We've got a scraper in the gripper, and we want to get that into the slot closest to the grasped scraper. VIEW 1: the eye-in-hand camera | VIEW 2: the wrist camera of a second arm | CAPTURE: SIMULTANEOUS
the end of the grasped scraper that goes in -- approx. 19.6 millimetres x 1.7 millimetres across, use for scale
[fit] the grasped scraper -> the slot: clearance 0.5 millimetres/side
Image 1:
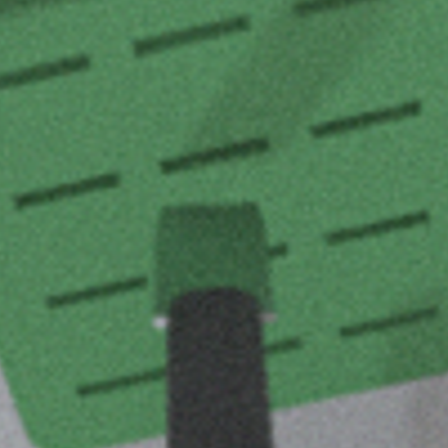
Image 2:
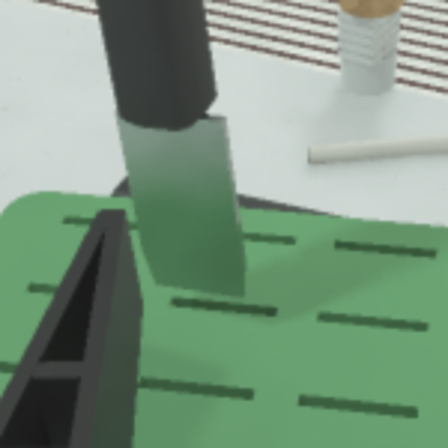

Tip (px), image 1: (209, 206)
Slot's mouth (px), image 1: (215, 155)
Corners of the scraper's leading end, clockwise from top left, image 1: (162, 205), (256, 202), (256, 206), (162, 209)
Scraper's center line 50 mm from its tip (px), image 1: (216, 363)
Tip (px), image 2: (199, 290)
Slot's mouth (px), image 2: (223, 306)
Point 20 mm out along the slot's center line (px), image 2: (218, 221)
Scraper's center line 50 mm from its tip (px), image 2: (158, 47)
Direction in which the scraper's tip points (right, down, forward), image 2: [0.09, 0.83, 0.56]
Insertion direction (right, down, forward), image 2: [0.01, 0.82, 0.57]
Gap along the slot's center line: 8 mm
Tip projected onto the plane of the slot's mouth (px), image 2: (201, 323)
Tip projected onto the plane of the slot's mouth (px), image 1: (205, 185)

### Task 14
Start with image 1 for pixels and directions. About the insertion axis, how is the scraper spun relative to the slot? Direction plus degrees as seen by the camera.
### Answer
CW 10°

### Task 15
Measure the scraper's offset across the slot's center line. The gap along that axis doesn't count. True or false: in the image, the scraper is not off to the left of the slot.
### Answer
False

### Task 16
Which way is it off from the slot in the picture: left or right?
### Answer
Left

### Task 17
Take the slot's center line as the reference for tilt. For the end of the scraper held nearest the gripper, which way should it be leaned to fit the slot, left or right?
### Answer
right

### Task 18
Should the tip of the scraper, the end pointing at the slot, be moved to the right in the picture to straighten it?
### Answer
No

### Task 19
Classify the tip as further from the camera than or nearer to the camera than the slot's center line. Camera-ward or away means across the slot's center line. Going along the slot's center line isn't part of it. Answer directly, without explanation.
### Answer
Further
